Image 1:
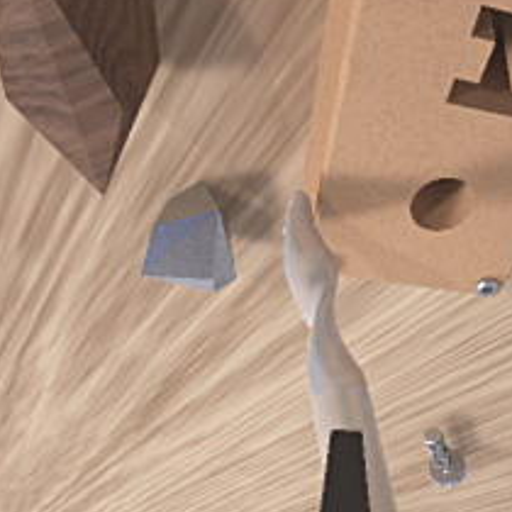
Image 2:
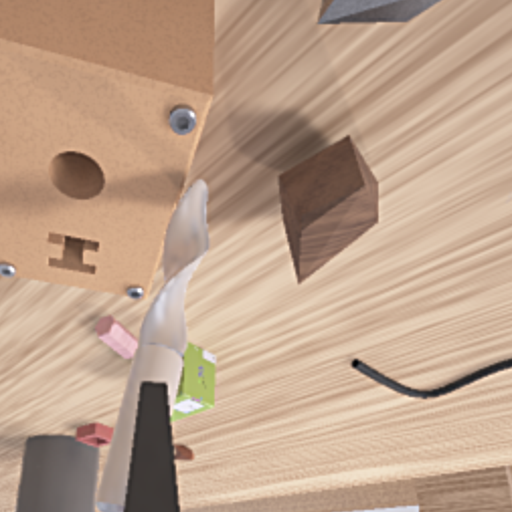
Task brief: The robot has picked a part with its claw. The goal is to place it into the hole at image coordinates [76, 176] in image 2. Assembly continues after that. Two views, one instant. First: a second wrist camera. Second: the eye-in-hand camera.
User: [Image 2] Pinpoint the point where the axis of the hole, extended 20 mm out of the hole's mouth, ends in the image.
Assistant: (68, 237)
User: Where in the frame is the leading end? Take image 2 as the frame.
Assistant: (197, 197)
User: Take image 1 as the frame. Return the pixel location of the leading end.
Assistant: (300, 212)
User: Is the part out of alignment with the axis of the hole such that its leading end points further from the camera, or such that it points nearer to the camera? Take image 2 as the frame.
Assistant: Nearer
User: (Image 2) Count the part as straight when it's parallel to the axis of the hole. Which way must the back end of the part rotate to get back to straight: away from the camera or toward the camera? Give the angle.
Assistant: Toward the camera, 2°
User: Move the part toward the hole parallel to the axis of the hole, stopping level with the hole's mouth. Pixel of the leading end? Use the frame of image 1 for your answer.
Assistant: (300, 201)
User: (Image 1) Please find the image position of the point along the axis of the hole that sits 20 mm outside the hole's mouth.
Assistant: (449, 276)
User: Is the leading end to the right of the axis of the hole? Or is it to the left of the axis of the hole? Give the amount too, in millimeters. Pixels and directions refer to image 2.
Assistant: 32.6 mm right
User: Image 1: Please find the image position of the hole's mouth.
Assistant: (442, 205)
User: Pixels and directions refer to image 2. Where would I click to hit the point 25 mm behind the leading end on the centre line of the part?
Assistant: (179, 274)
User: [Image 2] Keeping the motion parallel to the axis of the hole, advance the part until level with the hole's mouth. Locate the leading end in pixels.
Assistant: (198, 187)
